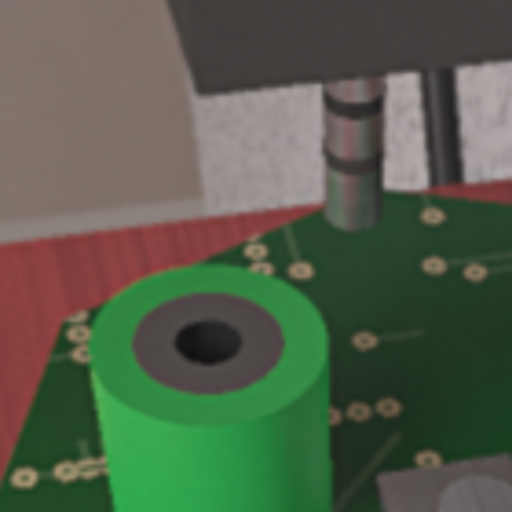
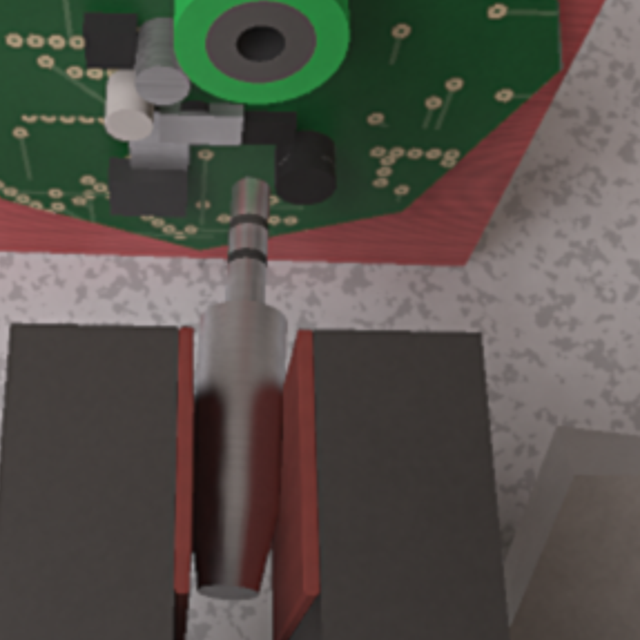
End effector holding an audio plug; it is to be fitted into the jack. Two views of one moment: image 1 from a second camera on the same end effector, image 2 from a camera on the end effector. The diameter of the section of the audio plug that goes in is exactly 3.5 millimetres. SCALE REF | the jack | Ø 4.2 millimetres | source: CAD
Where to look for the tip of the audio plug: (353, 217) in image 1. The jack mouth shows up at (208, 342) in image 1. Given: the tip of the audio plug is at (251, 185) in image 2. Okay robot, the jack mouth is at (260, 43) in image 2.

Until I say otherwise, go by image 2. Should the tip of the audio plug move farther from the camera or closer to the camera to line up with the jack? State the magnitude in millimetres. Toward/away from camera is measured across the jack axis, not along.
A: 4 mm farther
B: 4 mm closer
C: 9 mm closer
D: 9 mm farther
C
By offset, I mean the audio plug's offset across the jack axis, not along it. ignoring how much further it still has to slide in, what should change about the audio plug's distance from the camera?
make it closer
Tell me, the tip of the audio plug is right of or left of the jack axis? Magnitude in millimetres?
1 mm left
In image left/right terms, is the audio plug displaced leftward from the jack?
Yes
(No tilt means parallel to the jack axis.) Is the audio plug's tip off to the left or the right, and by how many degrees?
The right, 2°
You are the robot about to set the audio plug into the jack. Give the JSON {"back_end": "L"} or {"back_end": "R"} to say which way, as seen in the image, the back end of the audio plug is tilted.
{"back_end": "L"}
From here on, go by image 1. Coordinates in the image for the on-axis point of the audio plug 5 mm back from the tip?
(354, 142)
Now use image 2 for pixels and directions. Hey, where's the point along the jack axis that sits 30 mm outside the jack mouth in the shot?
(258, 365)
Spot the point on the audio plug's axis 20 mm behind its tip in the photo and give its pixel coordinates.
(240, 385)
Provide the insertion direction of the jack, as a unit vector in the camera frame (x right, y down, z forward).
[0.03, -0.94, 0.33]
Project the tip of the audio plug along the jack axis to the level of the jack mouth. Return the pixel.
(252, 117)
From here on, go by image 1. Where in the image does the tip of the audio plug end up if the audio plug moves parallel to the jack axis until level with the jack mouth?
(353, 321)
